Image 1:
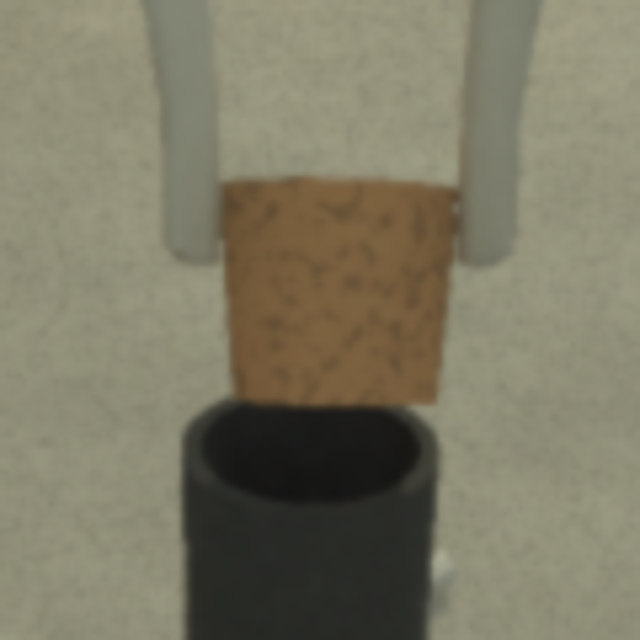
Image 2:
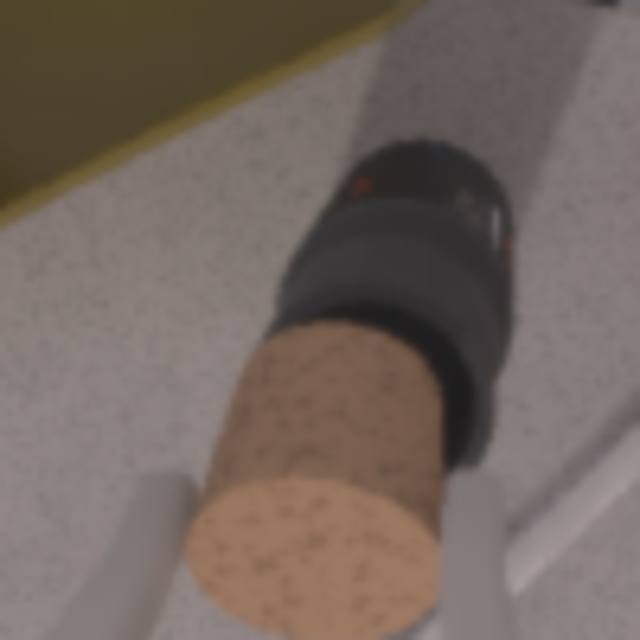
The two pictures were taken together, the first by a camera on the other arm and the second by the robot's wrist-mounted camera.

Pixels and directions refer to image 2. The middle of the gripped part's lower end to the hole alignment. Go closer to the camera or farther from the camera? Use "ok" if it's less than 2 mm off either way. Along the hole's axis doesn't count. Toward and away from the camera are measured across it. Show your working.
Image 2: leading end at (338, 400), hole at (368, 407)
Image 1: leading end at (334, 399), hole at (310, 445)
Let g be the gap along the axis, d the offset away from image 2's camera, and s the offset to the right in image 2
s ≈ -3.6 mm
In image 2 it looks 0.2 mm out along the axis: 0.33 g + 0.94 d + 0.03 s = 0.2
In image 1 it looks 5.3 mm out along the axis: 0.86 g + 0.48 d + 0.15 s = 5.3
Solving: g = 8.2 mm, d = -2.6 mm
Final answer: farther
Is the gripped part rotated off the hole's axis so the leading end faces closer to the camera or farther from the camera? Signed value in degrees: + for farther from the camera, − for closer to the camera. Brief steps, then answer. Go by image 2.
If it were straight, the gripped part would be seen about 20° from end-on
It's seen about 45° from end-on
Its rear end leans 45 - 20 = 25° farther from the camera, so its leading end points closer to the camera
Final answer: -25
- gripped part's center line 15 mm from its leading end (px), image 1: (337, 269)
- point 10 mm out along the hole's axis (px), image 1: (311, 371)
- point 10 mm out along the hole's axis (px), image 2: (360, 435)
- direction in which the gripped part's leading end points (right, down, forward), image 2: [0.02, -0.75, 0.66]
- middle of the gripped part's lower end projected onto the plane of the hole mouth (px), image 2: (346, 378)
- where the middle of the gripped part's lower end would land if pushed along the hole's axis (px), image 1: (333, 461)
